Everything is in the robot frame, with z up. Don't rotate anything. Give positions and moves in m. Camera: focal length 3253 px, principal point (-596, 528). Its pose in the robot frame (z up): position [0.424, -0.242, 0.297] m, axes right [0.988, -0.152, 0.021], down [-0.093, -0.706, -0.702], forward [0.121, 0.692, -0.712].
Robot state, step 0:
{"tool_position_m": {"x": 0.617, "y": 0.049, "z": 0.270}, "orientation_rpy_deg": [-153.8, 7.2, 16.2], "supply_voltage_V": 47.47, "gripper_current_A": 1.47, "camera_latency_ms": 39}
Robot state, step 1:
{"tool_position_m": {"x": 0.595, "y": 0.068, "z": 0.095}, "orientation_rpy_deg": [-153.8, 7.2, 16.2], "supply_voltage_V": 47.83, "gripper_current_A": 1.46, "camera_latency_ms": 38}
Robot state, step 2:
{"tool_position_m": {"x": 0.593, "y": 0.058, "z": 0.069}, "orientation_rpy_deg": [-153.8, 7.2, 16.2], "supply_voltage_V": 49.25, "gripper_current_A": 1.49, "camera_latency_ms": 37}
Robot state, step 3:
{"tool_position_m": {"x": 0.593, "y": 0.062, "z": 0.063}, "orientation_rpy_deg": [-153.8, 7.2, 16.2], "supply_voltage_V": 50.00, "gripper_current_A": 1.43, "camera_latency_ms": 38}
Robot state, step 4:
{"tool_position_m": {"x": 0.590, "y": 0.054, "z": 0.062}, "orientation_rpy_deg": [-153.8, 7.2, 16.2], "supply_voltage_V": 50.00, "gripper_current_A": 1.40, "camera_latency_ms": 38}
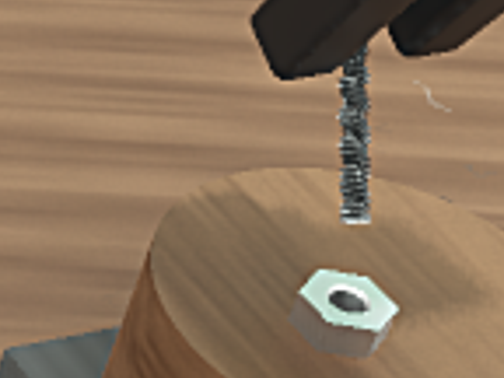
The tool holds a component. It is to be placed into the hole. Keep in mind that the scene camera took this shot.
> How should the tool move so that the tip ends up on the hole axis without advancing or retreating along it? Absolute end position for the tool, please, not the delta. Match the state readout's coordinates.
{"x": 0.591, "y": 0.050, "z": 0.062}
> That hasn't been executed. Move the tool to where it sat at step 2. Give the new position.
{"x": 0.593, "y": 0.058, "z": 0.069}
